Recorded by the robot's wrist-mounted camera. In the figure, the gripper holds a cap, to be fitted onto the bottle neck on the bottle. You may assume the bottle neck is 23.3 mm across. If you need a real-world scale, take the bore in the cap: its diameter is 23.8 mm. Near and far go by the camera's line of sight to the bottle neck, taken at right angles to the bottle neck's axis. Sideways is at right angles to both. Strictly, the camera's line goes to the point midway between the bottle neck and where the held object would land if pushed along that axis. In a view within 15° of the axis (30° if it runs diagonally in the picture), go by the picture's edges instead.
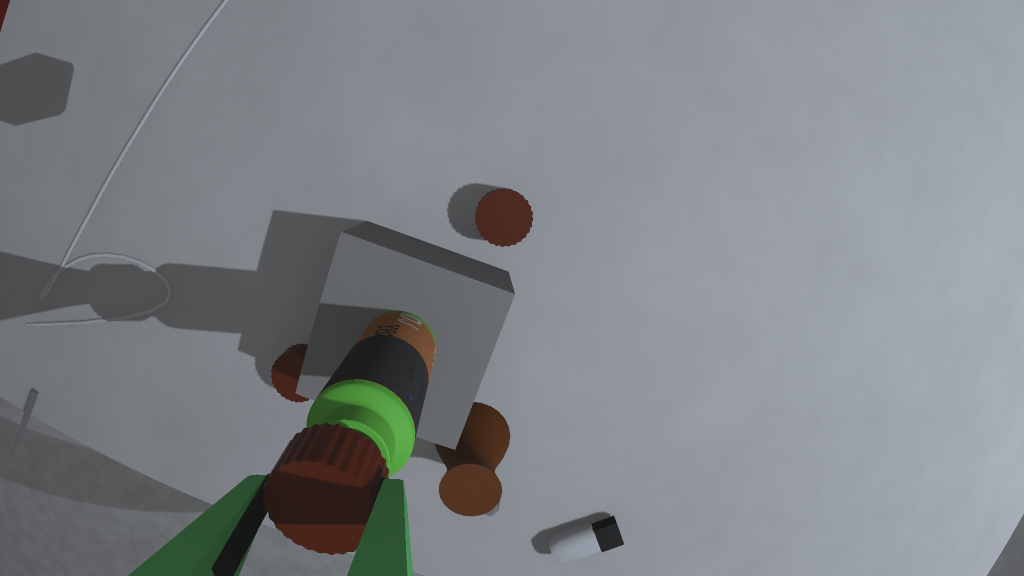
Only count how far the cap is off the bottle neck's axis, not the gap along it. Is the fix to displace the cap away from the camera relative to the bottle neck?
No
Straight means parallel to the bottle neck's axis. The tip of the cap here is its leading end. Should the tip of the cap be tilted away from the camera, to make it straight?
Yes
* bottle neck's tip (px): (348, 458)
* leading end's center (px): (336, 470)
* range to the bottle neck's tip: 15.8 cm
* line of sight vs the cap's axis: 37.6°
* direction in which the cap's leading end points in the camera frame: [-0.03, -0.26, 0.96]
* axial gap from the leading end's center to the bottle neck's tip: 7 mm
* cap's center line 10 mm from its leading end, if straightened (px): (327, 489)
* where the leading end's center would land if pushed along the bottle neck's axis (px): (342, 457)
